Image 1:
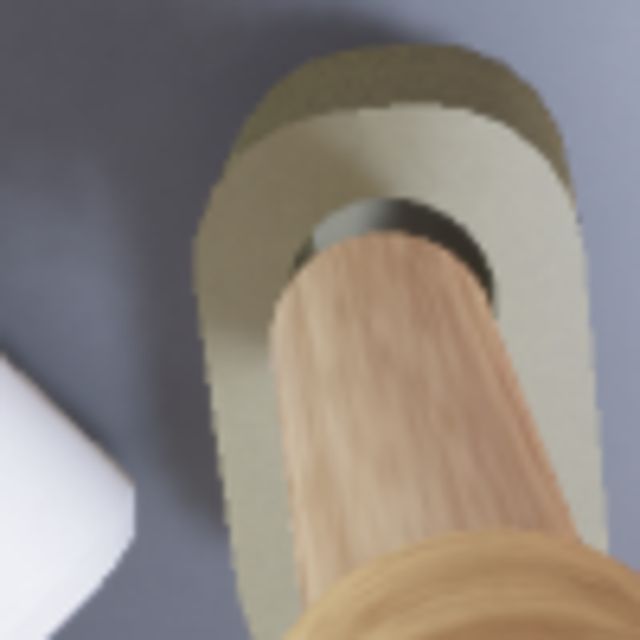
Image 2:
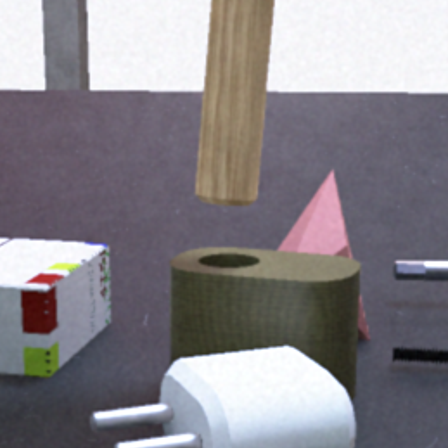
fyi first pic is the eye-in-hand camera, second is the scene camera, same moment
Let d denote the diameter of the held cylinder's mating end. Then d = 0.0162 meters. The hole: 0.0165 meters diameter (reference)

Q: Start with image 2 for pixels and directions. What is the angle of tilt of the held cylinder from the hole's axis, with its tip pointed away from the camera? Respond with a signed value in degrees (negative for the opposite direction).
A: -4.4

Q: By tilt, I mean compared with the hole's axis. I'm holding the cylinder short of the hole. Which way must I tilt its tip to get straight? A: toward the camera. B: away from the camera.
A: B

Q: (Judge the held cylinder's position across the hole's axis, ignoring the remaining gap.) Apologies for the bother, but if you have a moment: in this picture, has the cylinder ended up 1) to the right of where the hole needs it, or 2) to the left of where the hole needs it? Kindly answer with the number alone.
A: 2

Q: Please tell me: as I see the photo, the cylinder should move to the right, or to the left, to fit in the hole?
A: To the right

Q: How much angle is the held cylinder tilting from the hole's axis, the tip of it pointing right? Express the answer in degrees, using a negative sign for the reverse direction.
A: -4.7

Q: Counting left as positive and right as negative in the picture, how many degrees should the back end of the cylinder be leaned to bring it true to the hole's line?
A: 4.7°
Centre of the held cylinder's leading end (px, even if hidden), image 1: x=382, y=337
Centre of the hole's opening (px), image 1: x=391, y=304
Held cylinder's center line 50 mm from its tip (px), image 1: x=444, y=584
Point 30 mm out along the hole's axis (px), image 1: x=378, y=402
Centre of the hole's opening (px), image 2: x=228, y=260
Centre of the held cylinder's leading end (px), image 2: x=225, y=202
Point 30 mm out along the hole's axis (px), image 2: x=229, y=146
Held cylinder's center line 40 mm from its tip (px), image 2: x=239, y=45
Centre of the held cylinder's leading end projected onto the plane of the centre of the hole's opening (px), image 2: x=225, y=260
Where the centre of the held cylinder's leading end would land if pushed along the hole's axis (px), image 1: x=388, y=291
